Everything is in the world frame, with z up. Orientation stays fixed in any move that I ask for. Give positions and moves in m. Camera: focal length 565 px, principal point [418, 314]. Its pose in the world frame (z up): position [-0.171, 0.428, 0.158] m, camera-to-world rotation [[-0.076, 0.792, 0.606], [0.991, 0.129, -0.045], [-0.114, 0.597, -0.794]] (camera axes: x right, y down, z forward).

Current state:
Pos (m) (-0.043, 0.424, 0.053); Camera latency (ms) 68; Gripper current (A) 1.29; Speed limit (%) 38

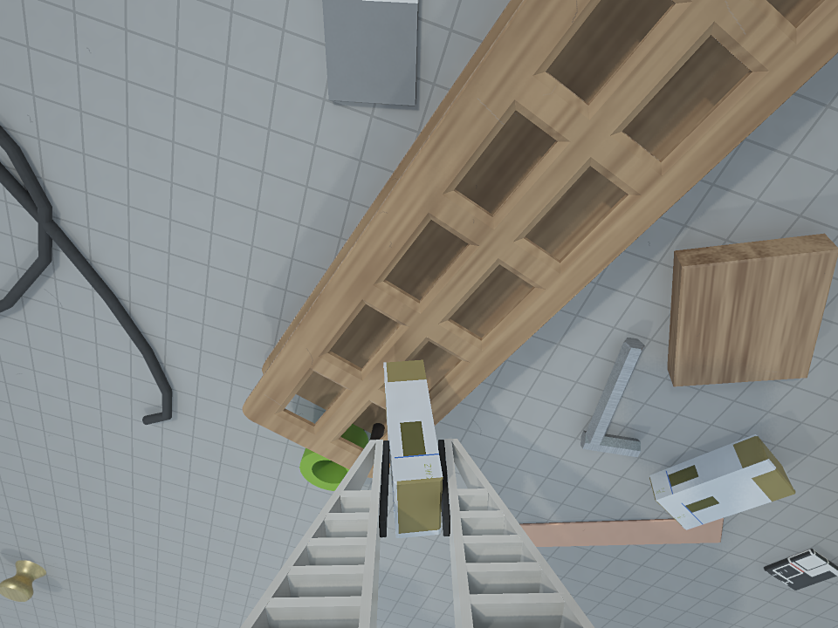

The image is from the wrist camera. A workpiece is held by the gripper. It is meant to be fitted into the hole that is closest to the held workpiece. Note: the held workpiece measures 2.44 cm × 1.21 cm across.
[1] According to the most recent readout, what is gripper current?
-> 1.29 A
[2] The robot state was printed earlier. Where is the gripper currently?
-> (-0.043, 0.424, 0.053)
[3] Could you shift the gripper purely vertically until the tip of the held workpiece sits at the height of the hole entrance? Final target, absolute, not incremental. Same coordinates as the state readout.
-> (-0.043, 0.424, 0.048)
